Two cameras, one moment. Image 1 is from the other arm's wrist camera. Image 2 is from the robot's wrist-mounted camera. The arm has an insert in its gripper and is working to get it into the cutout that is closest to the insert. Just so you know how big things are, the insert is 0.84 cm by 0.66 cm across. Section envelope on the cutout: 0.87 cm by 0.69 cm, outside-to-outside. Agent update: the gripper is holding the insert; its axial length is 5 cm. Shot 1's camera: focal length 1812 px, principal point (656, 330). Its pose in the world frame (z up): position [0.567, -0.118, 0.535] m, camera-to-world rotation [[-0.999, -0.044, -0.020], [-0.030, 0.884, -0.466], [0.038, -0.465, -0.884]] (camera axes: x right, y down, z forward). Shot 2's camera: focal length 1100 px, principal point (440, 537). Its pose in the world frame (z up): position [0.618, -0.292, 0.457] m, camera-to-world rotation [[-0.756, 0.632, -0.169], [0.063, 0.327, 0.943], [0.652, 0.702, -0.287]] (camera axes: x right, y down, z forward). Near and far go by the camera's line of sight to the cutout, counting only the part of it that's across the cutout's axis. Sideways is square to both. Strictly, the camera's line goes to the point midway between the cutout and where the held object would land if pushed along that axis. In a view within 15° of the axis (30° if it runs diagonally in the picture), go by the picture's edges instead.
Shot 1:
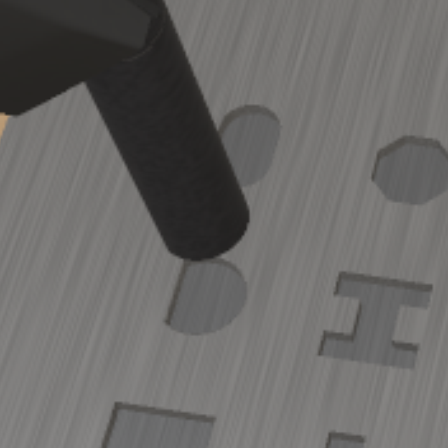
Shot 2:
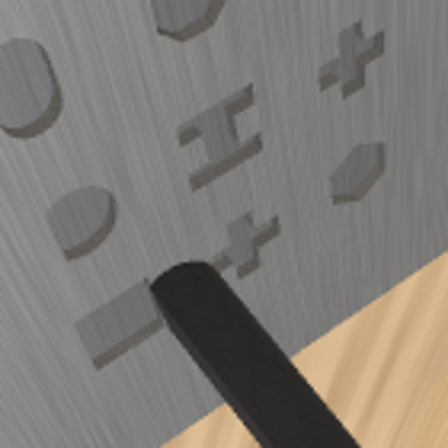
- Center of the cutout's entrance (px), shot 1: (200, 293)
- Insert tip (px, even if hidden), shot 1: (204, 223)
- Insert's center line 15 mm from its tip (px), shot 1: (160, 126)
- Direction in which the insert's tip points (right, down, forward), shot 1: [0.02, 0.48, 0.88]
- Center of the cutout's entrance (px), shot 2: (79, 224)
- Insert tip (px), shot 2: (178, 292)
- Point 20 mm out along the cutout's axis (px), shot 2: (198, 357)
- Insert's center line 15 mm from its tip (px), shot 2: (264, 401)
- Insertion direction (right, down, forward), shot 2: [-0.65, -0.70, 0.29]
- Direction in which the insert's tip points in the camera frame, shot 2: [-0.60, -0.74, 0.31]
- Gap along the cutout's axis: 13.1 mm
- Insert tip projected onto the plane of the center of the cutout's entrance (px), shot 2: (101, 208)
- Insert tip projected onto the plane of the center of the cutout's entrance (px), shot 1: (228, 293)
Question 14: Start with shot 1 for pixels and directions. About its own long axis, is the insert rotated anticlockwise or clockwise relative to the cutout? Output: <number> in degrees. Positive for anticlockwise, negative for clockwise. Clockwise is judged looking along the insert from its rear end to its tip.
3.7
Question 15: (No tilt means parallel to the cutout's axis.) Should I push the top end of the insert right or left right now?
Right
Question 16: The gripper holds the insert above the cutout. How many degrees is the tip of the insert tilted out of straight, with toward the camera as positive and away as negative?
+2.2°
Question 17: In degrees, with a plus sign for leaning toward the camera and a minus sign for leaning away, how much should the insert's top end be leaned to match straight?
+2.2°
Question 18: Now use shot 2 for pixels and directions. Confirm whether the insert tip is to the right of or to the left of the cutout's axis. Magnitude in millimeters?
2.7 mm right
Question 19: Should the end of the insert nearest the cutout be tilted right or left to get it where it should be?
left
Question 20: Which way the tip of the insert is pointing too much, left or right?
It points too much to the right.
